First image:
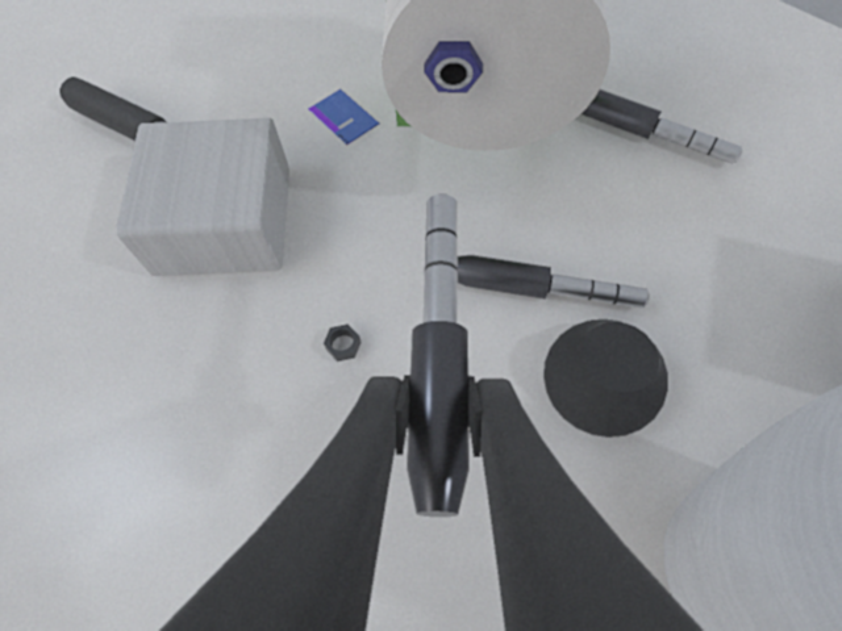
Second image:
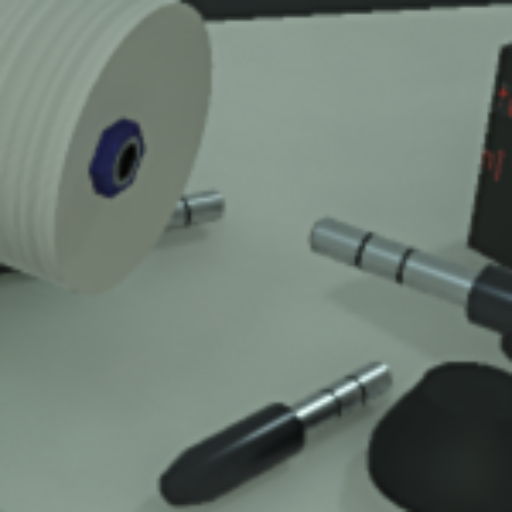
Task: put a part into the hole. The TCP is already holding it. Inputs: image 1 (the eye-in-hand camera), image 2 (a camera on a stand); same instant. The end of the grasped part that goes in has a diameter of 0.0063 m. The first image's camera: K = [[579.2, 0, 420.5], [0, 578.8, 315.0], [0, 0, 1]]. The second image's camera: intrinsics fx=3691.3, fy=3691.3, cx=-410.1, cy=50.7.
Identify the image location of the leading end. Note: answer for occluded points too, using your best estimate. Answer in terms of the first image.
(441, 200)
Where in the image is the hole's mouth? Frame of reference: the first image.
(453, 73)
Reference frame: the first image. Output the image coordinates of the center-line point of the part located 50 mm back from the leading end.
(438, 441)
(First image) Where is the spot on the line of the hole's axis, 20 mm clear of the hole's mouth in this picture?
(453, 138)
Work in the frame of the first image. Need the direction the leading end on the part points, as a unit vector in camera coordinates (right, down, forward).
[0.03, -0.90, 0.44]
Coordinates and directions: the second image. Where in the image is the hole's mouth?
(126, 161)
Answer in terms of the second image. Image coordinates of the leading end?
(315, 232)
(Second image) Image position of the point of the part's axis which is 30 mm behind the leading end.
(481, 293)
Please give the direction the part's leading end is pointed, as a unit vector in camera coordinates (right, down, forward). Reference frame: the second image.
[-0.79, -0.30, 0.53]
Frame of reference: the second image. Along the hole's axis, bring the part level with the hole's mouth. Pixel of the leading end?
(120, 161)
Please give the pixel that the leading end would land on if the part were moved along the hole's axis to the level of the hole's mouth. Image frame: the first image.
(443, 70)
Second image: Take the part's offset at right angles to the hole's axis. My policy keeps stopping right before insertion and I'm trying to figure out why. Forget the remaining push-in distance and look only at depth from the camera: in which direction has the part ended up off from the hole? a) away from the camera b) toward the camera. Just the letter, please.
b
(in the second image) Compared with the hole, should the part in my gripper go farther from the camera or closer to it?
It should go farther from the camera.
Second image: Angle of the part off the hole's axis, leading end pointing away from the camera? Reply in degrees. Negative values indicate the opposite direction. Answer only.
0
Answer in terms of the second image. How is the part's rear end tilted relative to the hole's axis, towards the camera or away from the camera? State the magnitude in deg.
0°
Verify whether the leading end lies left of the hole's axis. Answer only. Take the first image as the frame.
Yes
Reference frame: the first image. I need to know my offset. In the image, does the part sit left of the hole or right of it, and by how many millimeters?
Left of it, 2 mm
